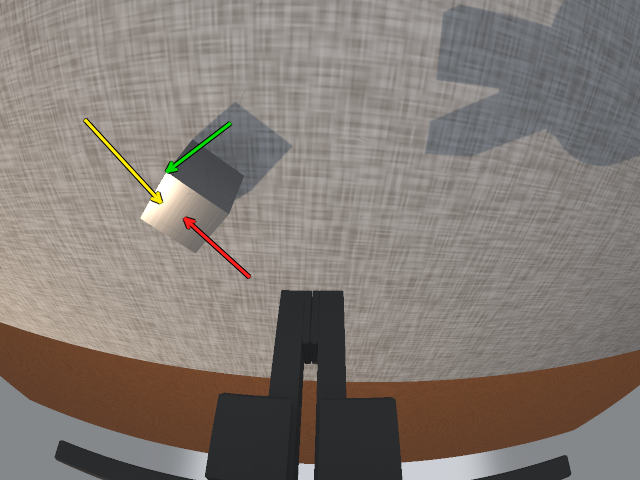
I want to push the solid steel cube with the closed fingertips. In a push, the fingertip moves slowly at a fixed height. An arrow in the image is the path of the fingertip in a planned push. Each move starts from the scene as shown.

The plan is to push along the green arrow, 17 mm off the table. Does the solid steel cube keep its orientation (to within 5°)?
No

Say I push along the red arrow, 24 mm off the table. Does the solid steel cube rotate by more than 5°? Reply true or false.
true
